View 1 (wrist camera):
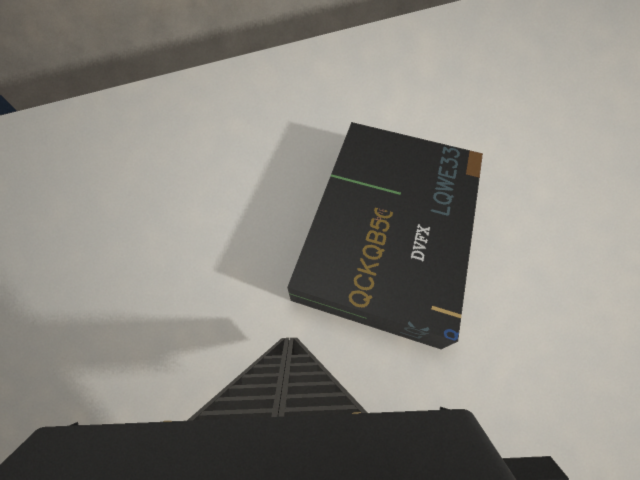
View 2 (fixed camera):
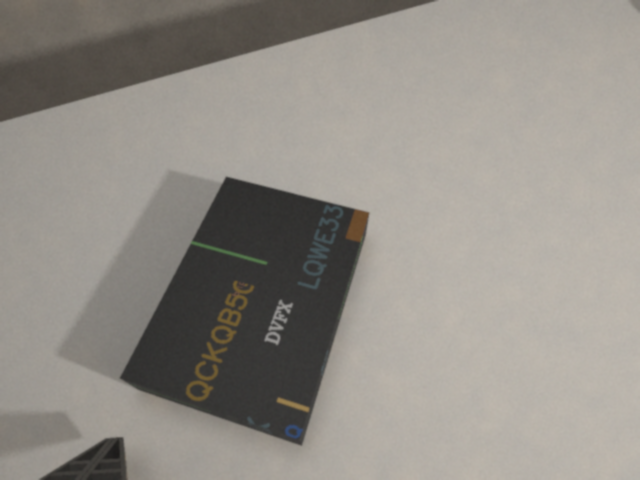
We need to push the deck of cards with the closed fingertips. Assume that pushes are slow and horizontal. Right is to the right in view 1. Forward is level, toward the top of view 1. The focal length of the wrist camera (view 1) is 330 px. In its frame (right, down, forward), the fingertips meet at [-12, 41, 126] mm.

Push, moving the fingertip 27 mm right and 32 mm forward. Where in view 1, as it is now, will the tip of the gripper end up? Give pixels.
[355, 268]

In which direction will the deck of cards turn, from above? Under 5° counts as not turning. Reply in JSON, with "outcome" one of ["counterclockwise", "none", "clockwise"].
{"outcome": "none"}

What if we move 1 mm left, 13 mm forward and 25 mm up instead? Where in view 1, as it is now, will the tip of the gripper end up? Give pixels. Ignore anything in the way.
[283, 294]
